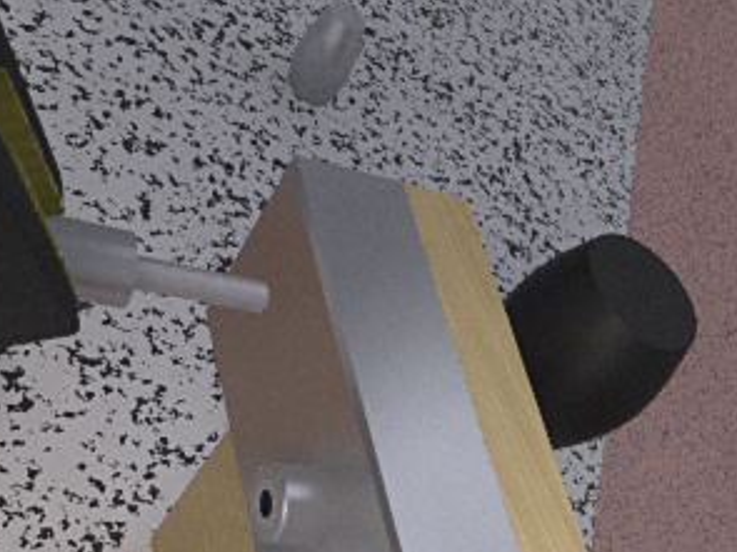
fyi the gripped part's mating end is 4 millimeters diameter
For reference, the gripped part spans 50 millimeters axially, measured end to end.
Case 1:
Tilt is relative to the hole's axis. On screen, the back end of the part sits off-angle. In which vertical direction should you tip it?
Down
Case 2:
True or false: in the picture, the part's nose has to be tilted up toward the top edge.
True
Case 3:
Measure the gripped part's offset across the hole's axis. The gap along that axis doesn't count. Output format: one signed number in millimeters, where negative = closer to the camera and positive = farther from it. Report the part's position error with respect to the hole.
-11
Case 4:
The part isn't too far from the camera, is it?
No, it isn't.
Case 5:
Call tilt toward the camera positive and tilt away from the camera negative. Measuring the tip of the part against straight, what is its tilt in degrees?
+3°
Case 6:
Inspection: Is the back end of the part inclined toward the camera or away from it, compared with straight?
The back end is inclined 3° away from the camera.
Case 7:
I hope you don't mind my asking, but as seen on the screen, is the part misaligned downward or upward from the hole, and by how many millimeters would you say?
Upward, 28 mm
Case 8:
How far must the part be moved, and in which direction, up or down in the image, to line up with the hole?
28 mm down
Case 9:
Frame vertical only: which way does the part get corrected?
Toward the bottom
